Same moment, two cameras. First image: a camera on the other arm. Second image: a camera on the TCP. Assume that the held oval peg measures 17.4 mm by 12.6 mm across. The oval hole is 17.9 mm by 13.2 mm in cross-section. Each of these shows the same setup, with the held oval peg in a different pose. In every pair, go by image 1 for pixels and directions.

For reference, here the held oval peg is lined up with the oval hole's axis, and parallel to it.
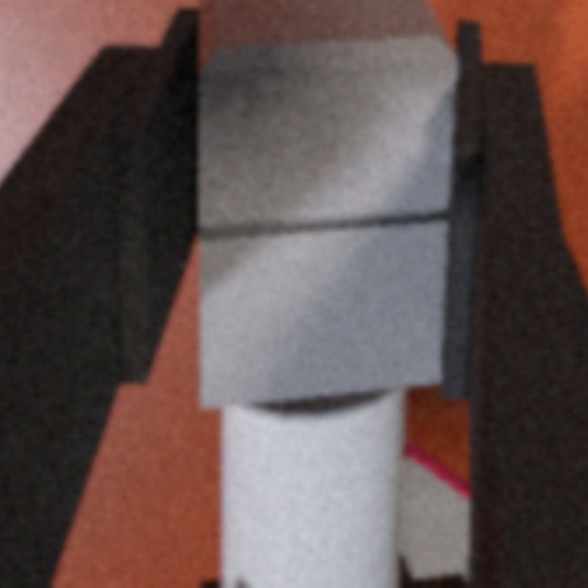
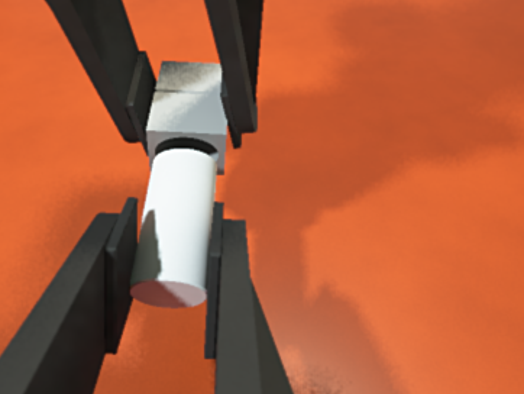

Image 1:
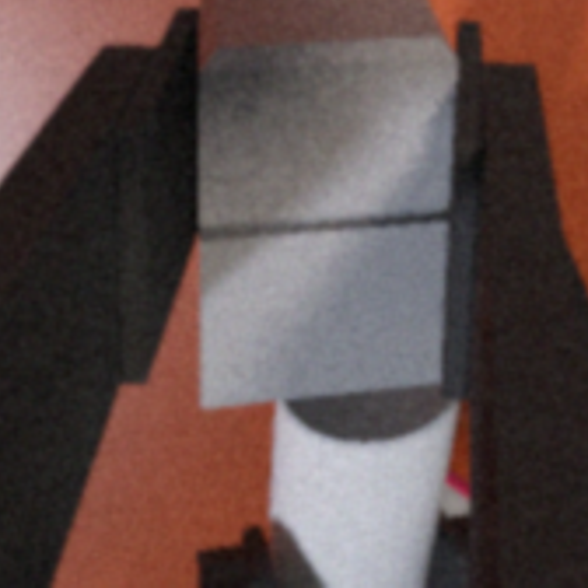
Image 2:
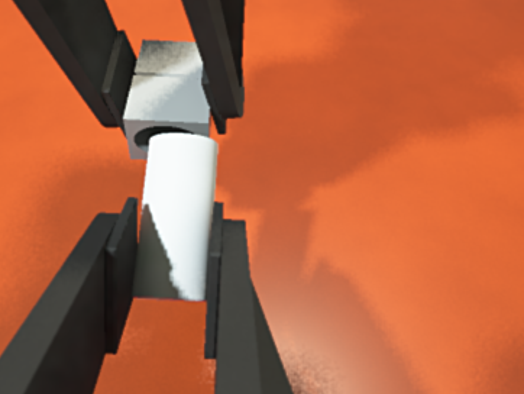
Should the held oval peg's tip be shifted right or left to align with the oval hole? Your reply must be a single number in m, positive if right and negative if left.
-0.0053
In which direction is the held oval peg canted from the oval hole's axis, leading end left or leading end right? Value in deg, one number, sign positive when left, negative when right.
-3
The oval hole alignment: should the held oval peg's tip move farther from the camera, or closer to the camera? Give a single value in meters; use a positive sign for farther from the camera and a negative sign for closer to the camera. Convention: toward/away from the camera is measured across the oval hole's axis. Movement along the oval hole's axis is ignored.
0.0032
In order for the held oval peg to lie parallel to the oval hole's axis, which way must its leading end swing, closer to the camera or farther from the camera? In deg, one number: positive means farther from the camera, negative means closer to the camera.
20
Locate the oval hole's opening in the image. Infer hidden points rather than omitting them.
(316, 335)
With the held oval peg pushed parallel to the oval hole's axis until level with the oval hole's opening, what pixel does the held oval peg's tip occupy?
(371, 356)

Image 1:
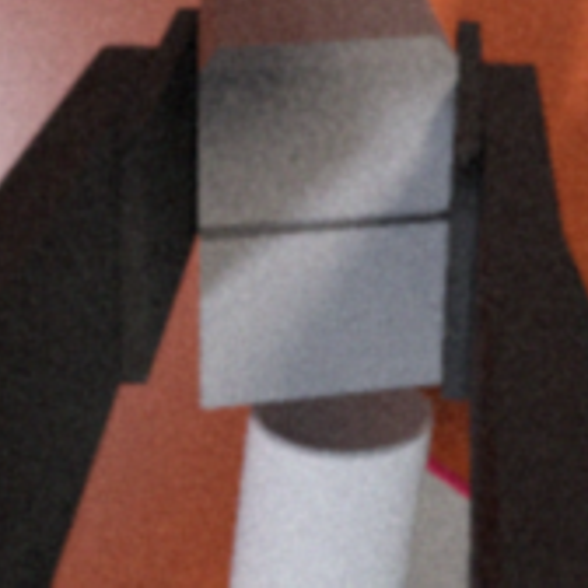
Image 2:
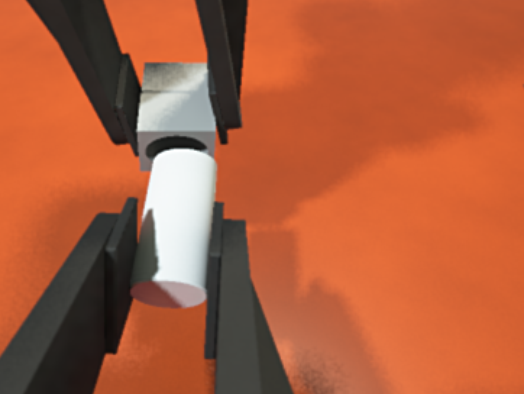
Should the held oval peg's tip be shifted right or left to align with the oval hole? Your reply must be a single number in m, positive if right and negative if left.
-0.0027
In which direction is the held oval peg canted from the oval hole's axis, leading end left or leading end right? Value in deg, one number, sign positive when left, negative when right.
-5
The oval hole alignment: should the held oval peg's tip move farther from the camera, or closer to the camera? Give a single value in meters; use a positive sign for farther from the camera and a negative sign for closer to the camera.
0.0018
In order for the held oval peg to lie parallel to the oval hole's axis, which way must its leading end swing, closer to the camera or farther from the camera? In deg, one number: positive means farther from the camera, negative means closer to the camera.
0
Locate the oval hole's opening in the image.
(316, 335)
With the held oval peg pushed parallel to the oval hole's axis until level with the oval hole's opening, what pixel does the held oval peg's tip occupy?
(344, 346)

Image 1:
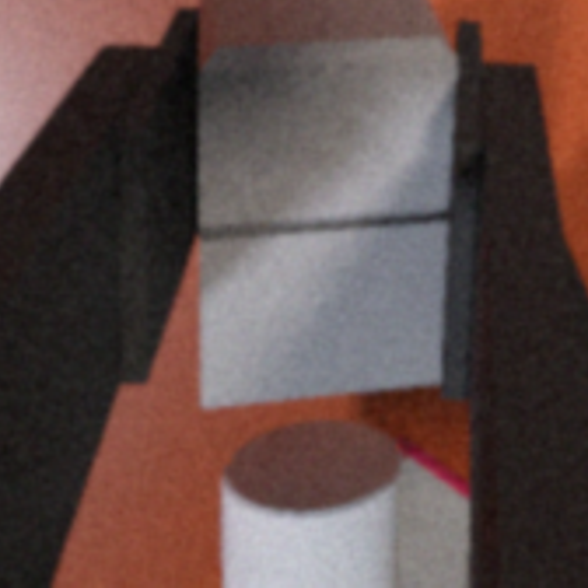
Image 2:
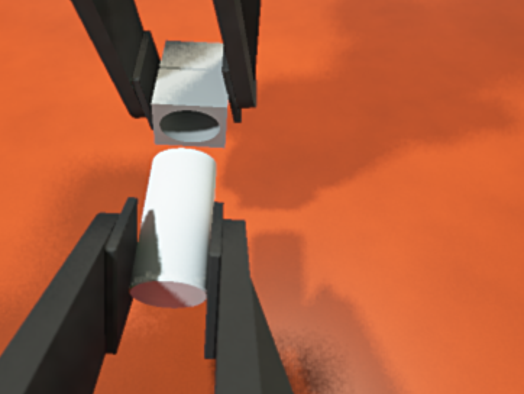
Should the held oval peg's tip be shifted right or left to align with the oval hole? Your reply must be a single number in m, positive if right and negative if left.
0.0000
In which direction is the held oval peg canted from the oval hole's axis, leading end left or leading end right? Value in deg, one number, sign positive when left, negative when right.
0
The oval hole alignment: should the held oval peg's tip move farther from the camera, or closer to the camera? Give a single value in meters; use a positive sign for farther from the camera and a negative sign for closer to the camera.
-0.0002
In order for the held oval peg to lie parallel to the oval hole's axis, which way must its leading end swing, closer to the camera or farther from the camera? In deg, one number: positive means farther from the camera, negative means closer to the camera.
0
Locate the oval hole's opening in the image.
(316, 335)
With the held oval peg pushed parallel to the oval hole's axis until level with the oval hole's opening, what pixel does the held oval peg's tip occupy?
(316, 333)
